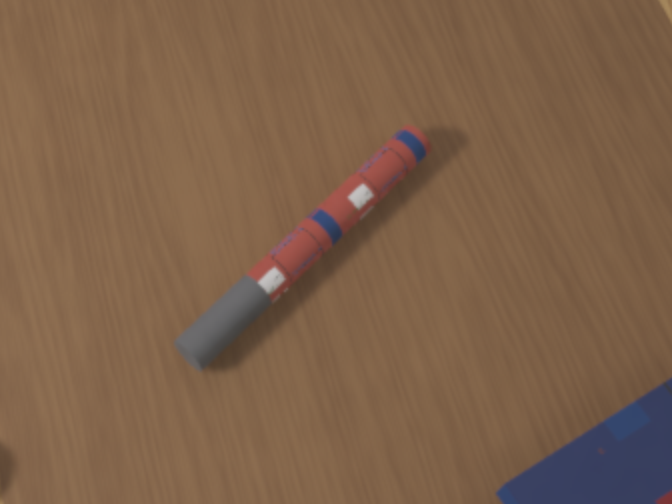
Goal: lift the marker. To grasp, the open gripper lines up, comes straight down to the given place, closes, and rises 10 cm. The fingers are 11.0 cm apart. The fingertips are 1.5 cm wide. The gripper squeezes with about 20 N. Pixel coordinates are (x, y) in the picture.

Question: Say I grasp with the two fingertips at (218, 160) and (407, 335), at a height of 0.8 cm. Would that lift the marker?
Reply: Yes
